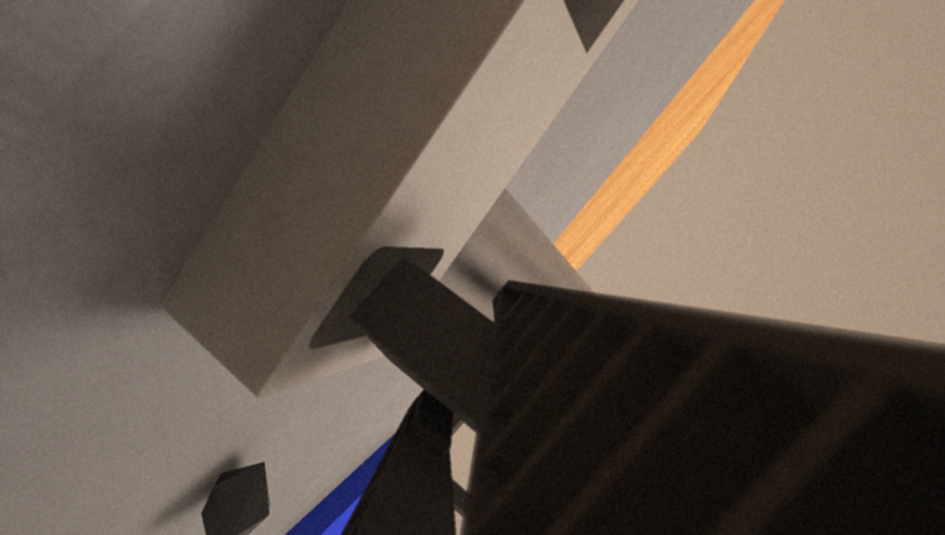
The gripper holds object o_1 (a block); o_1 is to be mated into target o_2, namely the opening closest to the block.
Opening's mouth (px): (384, 294)
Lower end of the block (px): (396, 312)
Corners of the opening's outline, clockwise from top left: (373, 245), (449, 248), (391, 329), (301, 352)
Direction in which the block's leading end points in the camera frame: [-0.76, -0.55, 0.34]
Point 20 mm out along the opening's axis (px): (465, 362)
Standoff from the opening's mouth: 2.4 mm
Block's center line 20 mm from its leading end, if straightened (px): (475, 378)
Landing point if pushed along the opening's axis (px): (387, 305)

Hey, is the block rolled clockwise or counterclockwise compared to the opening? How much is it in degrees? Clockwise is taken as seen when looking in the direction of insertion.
Clockwise, 24 degrees

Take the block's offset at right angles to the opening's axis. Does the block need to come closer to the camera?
Yes.

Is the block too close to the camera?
No.

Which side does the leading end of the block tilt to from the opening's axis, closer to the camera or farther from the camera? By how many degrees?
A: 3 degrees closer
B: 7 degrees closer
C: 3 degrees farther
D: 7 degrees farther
D

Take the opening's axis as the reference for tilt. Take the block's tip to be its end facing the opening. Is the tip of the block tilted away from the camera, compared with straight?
Yes

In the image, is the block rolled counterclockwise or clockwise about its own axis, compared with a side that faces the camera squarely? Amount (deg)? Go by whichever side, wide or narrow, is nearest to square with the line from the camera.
Clockwise, 6 degrees

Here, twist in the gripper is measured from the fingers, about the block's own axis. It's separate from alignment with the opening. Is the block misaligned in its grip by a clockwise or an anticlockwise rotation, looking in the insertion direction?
Clockwise
